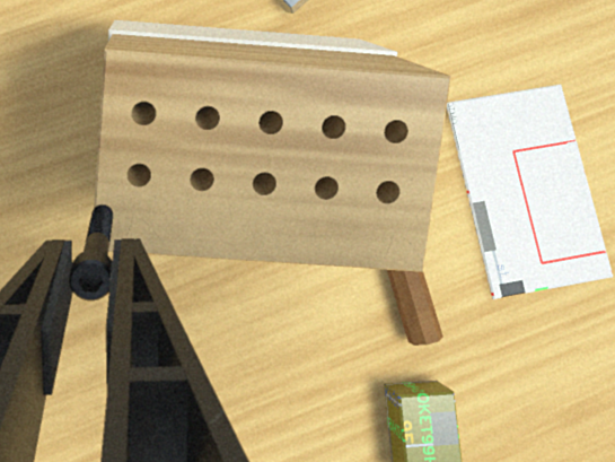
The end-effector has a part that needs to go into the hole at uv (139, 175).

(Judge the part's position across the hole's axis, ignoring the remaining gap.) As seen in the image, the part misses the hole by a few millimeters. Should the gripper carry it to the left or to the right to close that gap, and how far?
To the right, 5.9 mm

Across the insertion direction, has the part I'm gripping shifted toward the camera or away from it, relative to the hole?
It has shifted away from the camera.

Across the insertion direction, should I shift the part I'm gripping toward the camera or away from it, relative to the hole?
I should shift it toward the camera.
